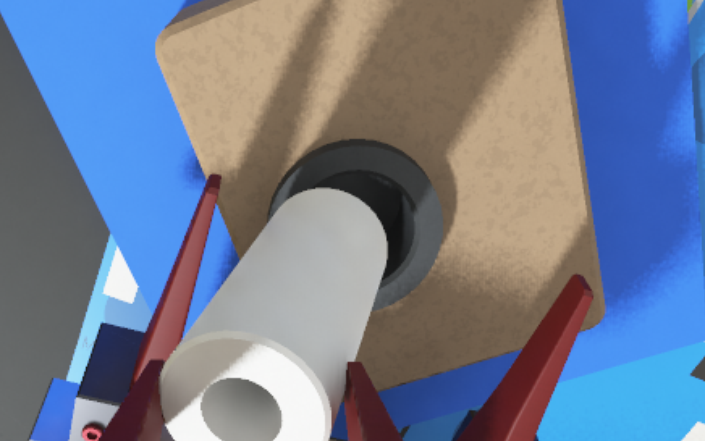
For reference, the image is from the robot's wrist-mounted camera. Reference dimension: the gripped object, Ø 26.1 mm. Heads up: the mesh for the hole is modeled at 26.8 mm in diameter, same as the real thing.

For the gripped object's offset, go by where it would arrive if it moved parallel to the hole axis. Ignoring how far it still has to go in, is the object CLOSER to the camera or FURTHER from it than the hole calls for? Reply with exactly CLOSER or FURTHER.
CLOSER
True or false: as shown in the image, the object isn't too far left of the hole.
False
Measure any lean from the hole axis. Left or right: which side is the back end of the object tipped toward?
Left
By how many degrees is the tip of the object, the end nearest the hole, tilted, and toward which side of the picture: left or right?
14° to the right
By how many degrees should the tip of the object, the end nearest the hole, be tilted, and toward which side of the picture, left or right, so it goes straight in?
14° to the left
